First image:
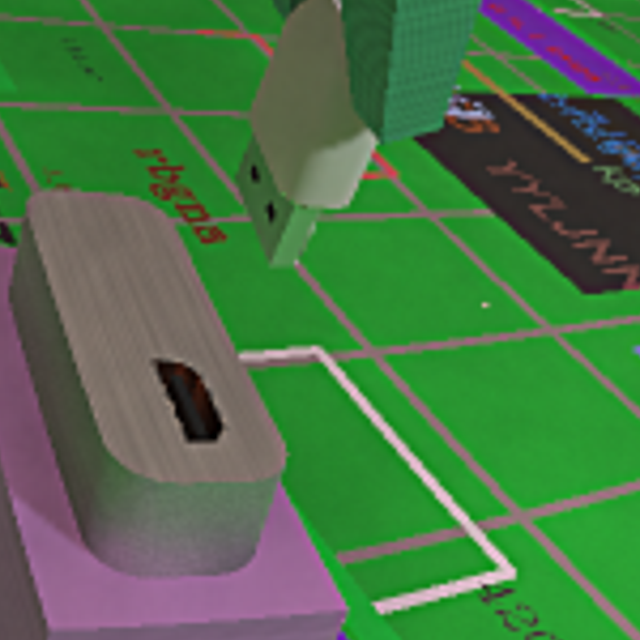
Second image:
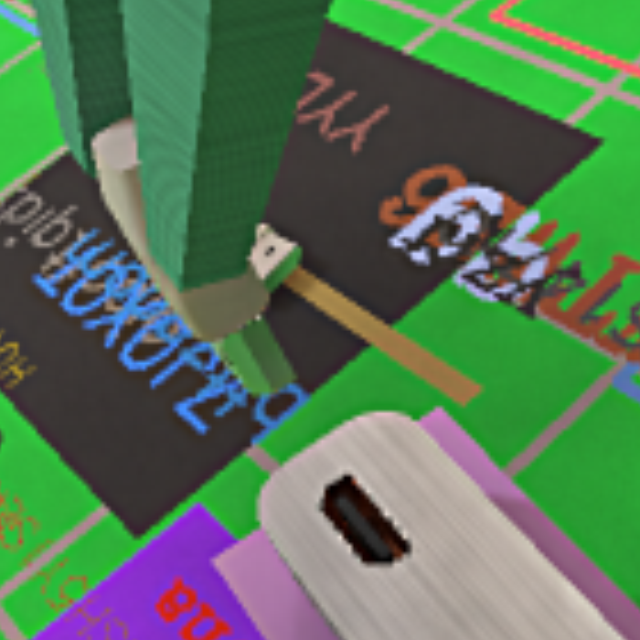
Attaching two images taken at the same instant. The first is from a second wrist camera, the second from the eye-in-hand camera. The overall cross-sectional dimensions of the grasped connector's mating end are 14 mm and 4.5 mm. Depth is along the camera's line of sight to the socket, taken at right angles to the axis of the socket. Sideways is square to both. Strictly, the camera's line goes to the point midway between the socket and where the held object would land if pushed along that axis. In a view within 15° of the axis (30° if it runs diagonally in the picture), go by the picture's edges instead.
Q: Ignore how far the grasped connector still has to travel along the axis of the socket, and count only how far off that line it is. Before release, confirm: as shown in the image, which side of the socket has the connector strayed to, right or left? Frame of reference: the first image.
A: Right
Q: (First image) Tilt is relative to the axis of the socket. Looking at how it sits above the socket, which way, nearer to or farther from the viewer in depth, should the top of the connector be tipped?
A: Away from the viewer
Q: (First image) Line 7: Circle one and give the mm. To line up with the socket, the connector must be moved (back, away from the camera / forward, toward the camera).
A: Back, away from the camera, 1.9 mm
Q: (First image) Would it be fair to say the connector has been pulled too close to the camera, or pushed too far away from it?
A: pulled
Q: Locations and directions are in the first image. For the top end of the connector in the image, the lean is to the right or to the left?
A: right
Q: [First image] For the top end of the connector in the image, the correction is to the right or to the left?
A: left
